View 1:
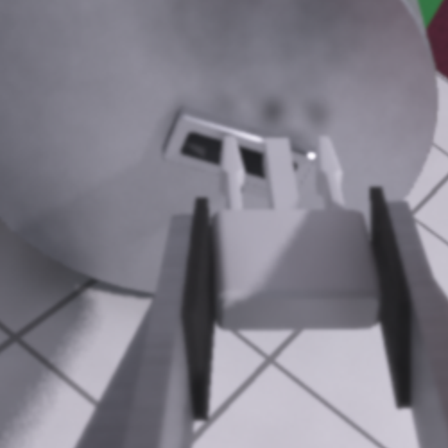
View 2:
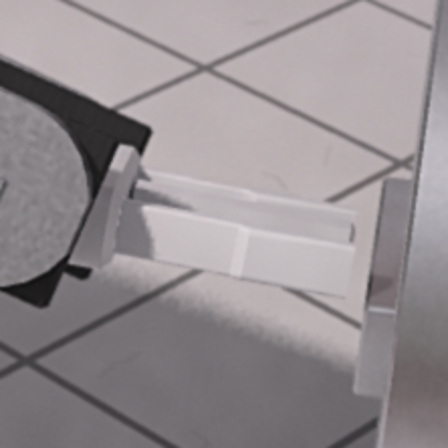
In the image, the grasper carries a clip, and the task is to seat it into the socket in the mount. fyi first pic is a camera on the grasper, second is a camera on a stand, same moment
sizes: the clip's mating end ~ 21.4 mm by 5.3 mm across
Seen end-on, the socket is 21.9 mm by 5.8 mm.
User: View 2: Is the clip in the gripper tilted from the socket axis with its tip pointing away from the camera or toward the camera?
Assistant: Away

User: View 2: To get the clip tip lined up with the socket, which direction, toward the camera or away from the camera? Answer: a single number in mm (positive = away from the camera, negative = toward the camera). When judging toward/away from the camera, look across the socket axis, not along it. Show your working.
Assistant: View 2: tip at (350, 252), socket at (368, 282)
View 1: tip at (275, 148), socket at (239, 158)
Let g be the gap along the axis, d the offset away from view 2's camera, and s the offset downward in view 2
s ≈ -2.8 mm
In view 2 it looks 2.2 mm out along the axis: 1.0 g - 0.01 d = 2.2
In view 1 it looks 6.6 mm across the axis (right is positive): -0.99 d + 0.15 s = 6.6
Solving: g = 2.1 mm, d = -7.1 mm
So: 7.1

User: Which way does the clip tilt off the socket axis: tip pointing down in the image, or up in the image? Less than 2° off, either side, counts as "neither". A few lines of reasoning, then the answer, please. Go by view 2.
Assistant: Tip at (350, 252)
20 mm back along its center line: (156, 213)
If it were straight, that would be at (154, 225)
The difference has a component of 12.0 px up in the image
At about 9.89 px/mm, that's 12.0 / 9.89 = 1.2 mm
Its tail end leans asin(1.2 / 20) = 3° that way, so its tip points down in the image
So: Down

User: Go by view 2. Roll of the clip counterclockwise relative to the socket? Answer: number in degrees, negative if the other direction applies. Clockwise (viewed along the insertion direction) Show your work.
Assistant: Across its tip, its midline runs from (345, 277) to (356, 226)
Matched to the socket, that would run from (345, 274) to (355, 229)
So it's rolled about 19° counterclockwise
So: 19

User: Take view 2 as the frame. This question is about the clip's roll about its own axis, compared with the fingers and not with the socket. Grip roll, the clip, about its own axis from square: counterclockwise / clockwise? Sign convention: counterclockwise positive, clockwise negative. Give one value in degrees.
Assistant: -7
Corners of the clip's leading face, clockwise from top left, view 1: (223, 135), (329, 136), (326, 160), (222, 160)
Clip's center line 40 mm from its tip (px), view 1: (297, 294)
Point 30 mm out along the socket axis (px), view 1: (242, 271)
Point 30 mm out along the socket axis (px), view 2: (83, 243)
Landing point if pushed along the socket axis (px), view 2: (371, 254)
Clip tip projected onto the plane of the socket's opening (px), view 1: (275, 141)
